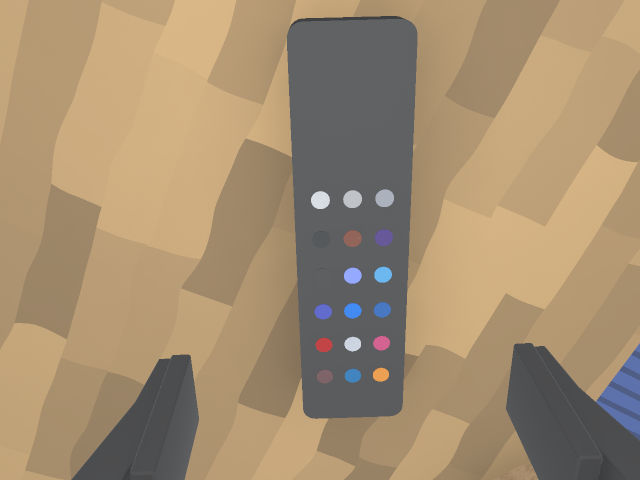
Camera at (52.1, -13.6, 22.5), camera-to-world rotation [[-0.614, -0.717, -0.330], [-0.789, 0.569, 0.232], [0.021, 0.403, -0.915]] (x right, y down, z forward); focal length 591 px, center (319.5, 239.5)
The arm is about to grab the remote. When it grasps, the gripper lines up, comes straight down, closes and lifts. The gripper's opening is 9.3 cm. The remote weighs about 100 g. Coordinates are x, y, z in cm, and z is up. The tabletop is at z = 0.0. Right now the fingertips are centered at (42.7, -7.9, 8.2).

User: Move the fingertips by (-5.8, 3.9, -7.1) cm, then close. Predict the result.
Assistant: It's held firmly, and lifts cleanly.

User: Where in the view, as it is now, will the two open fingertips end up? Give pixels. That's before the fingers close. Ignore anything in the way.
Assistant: (246, 413) and (450, 406)

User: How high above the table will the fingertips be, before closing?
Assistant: 1.1 cm
